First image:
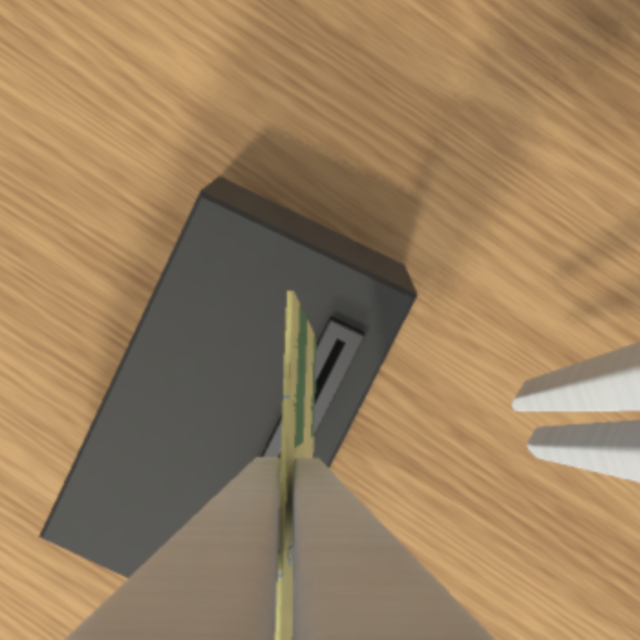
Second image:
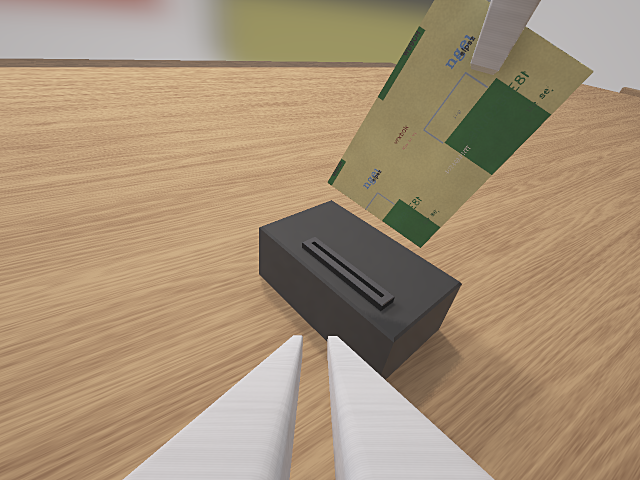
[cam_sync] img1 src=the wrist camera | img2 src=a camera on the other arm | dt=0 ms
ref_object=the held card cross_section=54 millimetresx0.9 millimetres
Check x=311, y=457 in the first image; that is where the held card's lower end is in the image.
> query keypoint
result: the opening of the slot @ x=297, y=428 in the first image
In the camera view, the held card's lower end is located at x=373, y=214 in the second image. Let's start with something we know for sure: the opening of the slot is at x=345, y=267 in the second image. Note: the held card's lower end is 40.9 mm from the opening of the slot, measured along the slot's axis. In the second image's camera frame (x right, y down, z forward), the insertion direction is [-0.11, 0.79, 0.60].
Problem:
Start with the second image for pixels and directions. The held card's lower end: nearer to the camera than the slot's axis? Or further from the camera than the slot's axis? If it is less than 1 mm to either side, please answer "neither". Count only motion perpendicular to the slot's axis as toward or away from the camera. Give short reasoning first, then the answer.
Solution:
The second image: tip at x=373, y=214, slot at x=345, y=267
The first image: tip at x=311, y=457, slot at x=297, y=428
Let g be the gap along the axis, d the offset away from the second image's camera, and s the offset to the right in the second image
s ≈ 8.5 mm
In the second image it looks 27.0 mm out along the axis: 0.76 g + 0.65 d - 0.02 s = 27.0
In the first image it looks 3.7 mm across the axis (right is positive): -0.97 d - 0.25 s = 3.7
Solving: g = 40.9 mm, d = -6.0 mm
So: nearer

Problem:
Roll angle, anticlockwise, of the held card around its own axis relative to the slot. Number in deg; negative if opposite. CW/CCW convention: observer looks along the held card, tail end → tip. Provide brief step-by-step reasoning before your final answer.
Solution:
Across its tip, its midline runs from x=329, y=184 to x=418, y=246
Matched to the slot, that would run from x=341, y=179 to x=410, y=255
So it's rolled about 25° anticlockwise
So: +25

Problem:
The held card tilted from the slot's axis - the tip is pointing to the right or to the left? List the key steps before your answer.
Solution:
Tip at x=373, y=214
50 mm back along its center line: x=443, y=123
If it were straight, that would be at x=400, y=105
The difference has a component of 46.6 px to the right
At about 2.66 px/mm, that's 46.6 / 2.66 = 17.5 mm
Its tail end leans asin(17.5 / 50) = 20° that way, so its tip points to the left
So: left

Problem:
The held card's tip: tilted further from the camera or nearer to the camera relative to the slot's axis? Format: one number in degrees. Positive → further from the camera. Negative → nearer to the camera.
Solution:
+2

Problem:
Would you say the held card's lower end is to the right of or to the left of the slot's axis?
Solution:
right

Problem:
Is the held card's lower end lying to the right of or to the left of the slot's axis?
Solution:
right
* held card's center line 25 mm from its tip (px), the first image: x=305, y=463
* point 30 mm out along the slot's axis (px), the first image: x=293, y=475
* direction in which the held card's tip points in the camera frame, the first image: [0.06, 0.23, 0.97]
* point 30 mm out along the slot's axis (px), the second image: x=354, y=223
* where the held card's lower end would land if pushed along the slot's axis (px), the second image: x=358, y=277
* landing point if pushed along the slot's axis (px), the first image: x=314, y=396

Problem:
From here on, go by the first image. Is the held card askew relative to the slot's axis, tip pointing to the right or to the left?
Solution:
right

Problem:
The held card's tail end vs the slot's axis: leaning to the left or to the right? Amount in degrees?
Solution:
3 degrees left
